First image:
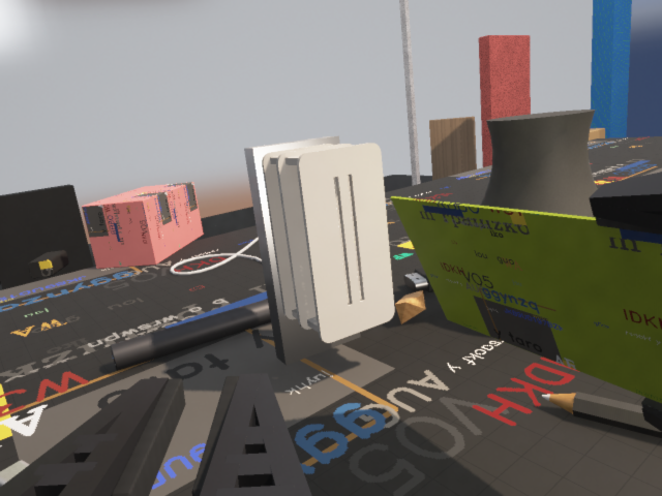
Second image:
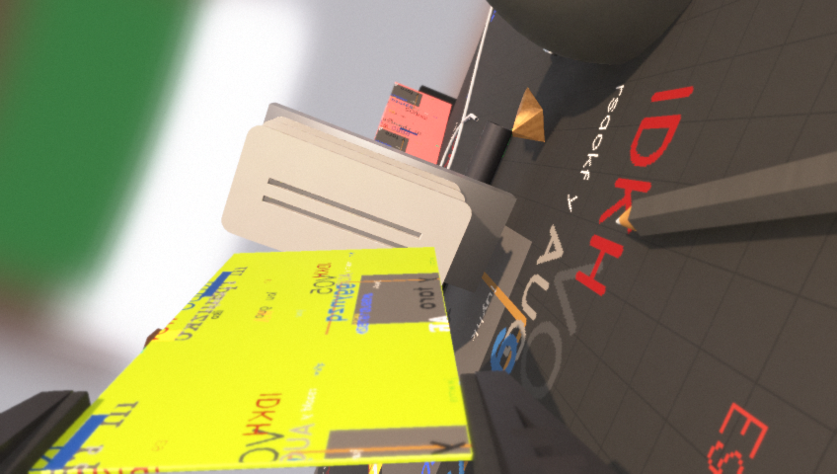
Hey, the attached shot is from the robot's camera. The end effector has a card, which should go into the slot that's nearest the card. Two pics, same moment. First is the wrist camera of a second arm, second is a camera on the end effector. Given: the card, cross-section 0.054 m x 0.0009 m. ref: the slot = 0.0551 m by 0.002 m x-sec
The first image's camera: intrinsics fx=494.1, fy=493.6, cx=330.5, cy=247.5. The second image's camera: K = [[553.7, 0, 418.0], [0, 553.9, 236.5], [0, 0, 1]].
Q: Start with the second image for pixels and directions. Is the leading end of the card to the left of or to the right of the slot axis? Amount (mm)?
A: 0 mm

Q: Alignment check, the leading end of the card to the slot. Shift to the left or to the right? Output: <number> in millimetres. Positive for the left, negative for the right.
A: 0

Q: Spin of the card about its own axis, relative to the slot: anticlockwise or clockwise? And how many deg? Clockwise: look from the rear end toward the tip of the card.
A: 23° anticlockwise

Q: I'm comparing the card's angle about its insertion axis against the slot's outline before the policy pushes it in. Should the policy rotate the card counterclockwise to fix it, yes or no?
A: No.

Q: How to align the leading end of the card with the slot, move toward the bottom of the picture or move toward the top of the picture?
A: up

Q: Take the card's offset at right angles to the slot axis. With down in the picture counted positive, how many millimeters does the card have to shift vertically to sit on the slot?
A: -1 mm

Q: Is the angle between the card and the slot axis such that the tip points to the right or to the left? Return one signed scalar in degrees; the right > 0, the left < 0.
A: 1

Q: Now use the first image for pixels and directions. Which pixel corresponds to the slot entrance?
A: [356, 239]

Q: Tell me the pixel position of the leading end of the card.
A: [421, 261]

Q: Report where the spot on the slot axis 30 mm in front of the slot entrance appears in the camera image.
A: [401, 252]

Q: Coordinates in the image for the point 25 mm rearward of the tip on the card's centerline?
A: [475, 276]

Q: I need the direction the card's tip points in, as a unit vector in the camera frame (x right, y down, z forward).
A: [-0.51, -0.15, 0.85]

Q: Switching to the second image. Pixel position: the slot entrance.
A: [346, 209]

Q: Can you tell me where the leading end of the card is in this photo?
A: [334, 251]

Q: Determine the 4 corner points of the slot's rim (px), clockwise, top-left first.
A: [270, 178], [420, 233], [418, 238], [268, 184]

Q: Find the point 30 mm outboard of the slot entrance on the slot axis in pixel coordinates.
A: [337, 233]

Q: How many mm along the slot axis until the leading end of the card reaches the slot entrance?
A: 42 mm

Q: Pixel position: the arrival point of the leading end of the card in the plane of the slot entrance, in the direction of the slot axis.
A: [347, 213]

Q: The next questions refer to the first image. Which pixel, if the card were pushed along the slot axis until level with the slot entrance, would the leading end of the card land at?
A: [354, 242]

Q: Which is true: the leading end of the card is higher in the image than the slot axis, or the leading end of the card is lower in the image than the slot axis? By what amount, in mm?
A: 1 mm lower

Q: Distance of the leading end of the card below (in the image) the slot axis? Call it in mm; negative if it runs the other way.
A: 1
